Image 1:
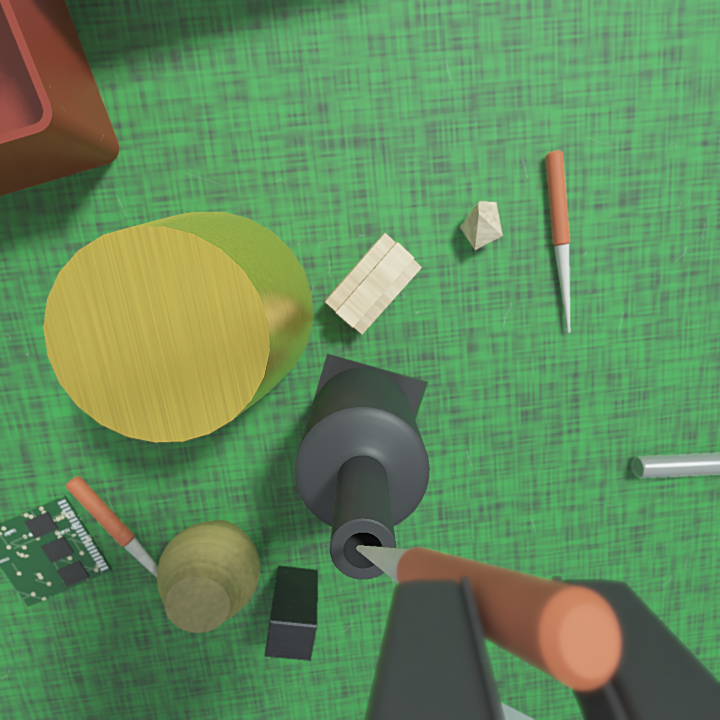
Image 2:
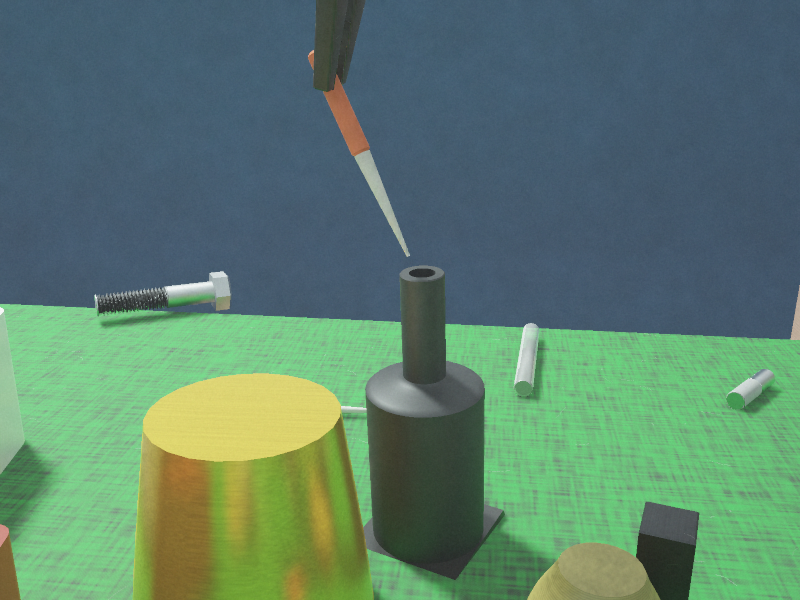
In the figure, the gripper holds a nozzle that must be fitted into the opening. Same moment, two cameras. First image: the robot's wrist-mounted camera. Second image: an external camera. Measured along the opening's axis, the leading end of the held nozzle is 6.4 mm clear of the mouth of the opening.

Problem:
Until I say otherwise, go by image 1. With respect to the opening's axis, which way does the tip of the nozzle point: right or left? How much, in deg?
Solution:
12.8° left
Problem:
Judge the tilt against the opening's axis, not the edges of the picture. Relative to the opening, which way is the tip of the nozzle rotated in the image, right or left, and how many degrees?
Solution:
Left, 12.8 degrees
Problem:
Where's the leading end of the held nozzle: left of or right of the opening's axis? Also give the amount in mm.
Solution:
1 mm left
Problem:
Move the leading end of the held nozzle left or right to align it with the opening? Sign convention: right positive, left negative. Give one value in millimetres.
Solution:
+1
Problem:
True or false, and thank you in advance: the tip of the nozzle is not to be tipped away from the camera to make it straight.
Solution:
True
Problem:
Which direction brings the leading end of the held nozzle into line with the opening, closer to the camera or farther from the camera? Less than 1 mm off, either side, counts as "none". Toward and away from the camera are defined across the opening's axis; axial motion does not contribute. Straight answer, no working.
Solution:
Farther
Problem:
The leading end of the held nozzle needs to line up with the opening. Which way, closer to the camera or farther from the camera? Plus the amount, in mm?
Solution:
5 mm farther
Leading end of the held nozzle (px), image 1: [359, 548]
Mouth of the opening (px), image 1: [363, 550]
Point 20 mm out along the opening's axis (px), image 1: [363, 607]
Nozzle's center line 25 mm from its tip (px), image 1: [389, 560]
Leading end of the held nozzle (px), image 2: [408, 256]
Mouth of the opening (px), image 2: [422, 272]
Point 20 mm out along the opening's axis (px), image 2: [420, 218]
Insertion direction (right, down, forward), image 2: [0.03, 0.92, 0.38]
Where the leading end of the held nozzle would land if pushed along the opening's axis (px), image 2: [409, 273]
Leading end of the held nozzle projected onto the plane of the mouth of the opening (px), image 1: [359, 533]
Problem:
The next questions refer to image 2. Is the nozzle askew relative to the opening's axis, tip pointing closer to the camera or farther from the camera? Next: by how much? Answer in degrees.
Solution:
19.4° closer
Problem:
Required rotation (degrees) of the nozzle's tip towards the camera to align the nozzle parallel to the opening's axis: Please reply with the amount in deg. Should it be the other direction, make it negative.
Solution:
-19.4
